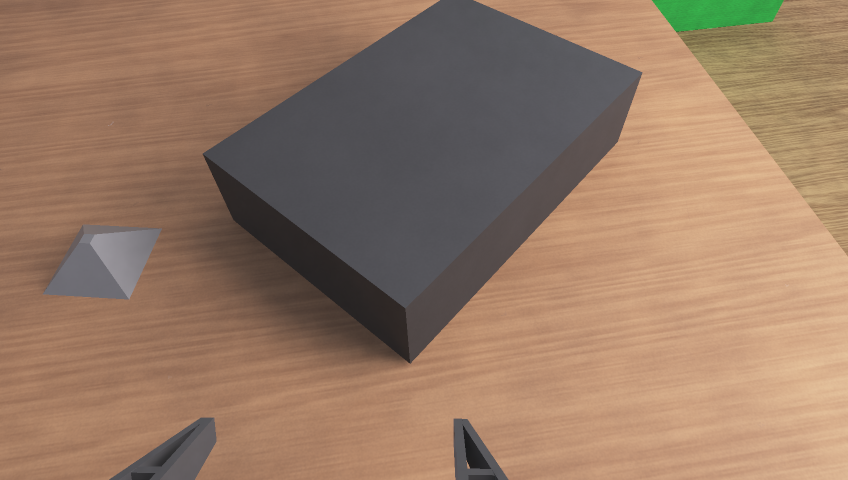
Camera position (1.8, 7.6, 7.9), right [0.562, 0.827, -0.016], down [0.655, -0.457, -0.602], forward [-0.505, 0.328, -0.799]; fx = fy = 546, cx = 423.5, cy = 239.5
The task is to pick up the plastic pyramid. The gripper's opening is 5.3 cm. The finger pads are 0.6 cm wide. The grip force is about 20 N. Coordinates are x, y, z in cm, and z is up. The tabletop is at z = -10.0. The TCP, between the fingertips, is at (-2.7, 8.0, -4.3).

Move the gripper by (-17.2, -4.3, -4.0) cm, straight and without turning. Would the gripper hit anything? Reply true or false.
false
